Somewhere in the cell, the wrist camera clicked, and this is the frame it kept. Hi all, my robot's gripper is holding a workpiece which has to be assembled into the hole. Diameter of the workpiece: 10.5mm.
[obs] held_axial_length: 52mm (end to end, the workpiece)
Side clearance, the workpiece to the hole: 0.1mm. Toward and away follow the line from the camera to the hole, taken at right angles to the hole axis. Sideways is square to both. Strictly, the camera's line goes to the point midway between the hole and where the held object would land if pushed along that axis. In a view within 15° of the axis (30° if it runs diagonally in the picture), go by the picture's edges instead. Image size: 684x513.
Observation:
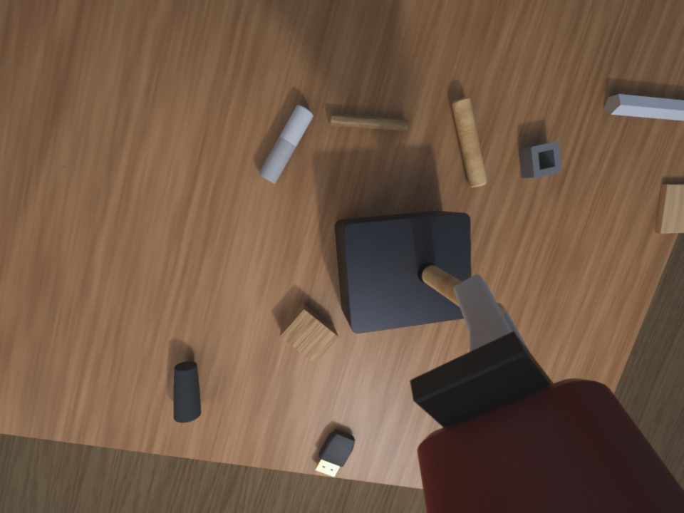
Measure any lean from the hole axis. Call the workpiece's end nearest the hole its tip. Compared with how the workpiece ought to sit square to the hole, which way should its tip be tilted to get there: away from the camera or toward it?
Away from the camera
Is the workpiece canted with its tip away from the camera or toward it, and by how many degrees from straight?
Tip toward the camera, 10°
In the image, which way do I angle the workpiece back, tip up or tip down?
Tip down
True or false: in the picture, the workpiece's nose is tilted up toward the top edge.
True
